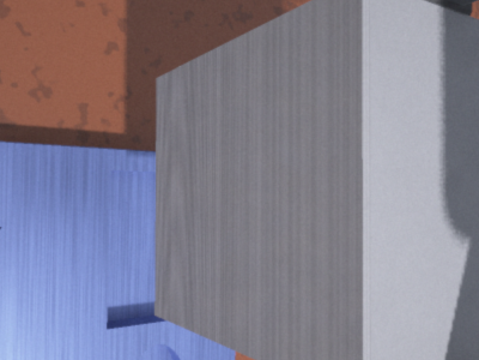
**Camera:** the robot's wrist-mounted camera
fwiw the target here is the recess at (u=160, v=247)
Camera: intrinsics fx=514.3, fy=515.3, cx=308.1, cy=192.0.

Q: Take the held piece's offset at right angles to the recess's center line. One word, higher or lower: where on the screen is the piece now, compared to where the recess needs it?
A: higher

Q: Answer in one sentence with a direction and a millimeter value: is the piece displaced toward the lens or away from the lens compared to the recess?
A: It is displaced 14.7 mm toward the lens.

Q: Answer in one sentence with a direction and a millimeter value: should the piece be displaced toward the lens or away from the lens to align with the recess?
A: It should be displaced 14.7 mm away from the lens.

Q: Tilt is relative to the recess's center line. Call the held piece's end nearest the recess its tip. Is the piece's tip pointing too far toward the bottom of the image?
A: Yes
